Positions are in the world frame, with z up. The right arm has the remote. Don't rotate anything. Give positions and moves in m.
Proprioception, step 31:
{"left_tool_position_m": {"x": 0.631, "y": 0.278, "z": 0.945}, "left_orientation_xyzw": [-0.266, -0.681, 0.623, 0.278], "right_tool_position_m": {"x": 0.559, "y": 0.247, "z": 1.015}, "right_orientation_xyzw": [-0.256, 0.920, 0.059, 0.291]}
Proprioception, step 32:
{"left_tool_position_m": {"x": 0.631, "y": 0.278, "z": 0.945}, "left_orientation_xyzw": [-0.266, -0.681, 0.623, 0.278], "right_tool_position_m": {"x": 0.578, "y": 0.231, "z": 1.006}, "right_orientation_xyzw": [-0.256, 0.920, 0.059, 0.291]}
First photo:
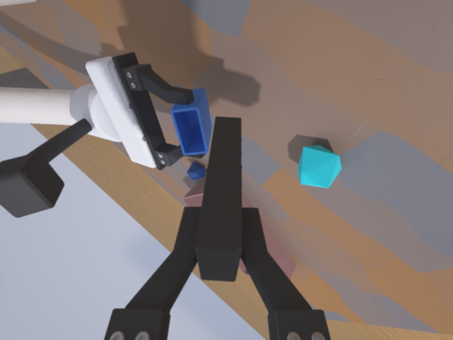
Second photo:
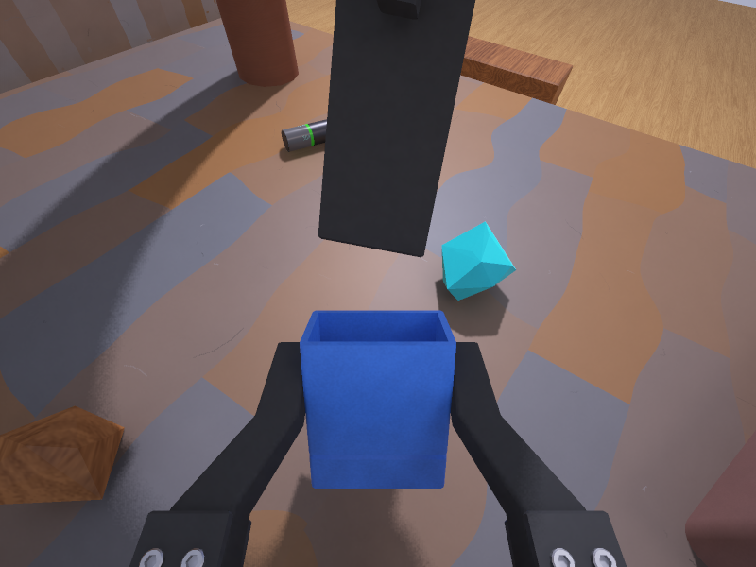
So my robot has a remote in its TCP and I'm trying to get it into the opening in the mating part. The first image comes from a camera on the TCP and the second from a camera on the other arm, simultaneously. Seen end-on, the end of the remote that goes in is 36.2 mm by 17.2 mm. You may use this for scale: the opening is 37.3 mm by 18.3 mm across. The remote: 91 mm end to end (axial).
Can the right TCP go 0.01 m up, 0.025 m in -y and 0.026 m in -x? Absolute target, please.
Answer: {"x": 0.552, "y": 0.206, "z": 1.016}
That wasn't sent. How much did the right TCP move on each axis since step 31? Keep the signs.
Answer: {"x": 0.019, "y": -0.016, "z": -0.009}
